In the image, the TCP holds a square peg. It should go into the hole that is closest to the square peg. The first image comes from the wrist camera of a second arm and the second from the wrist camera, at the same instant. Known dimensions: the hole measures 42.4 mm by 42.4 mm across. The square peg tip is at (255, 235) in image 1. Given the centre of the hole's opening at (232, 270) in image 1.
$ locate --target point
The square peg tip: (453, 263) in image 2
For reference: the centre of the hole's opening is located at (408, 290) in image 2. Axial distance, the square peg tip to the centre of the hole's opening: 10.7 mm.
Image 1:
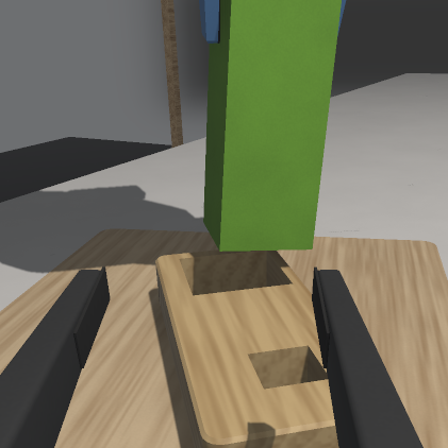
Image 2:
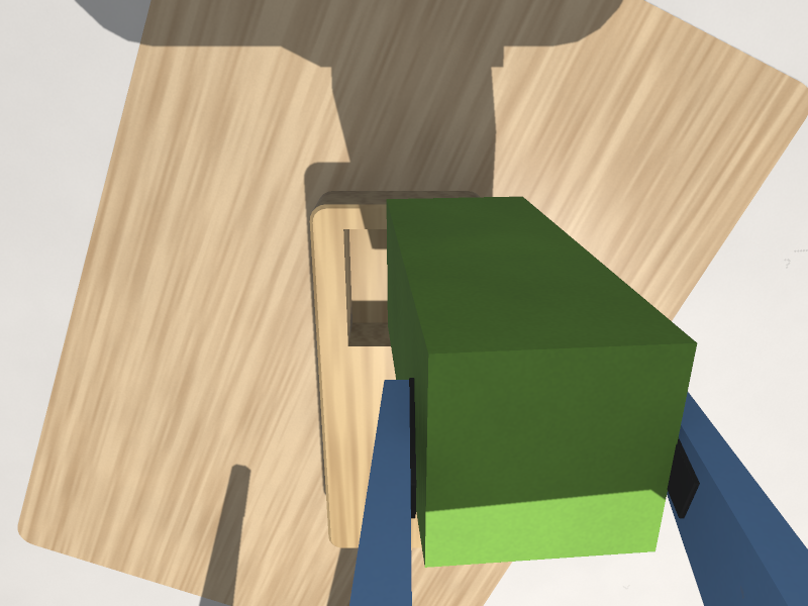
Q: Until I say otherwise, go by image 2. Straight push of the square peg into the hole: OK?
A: No. Swing the square peg's rear end 5° to the left, pivoting on its tip. Move the square peg 15.2 mm to the left and 11.5 mm further from the camera. Then push it straight in.
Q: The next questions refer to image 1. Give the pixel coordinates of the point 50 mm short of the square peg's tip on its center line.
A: (263, 122)
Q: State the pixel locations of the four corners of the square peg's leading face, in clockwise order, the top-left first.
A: (203, 222), (285, 221), (312, 249), (219, 251)
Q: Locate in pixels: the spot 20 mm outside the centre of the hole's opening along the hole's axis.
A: (231, 227)
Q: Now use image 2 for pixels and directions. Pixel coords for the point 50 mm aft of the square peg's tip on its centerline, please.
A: (486, 330)
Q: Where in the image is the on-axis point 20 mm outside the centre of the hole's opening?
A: (409, 313)
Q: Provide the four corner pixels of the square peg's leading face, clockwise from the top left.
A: (386, 199), (522, 196), (513, 321), (387, 325)
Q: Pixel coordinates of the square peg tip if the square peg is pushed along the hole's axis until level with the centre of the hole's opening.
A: (450, 252)
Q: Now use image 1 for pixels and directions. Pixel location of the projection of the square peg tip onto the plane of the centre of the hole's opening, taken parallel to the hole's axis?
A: (255, 257)
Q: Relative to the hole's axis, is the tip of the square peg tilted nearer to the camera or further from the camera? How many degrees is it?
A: Nearer, 1°
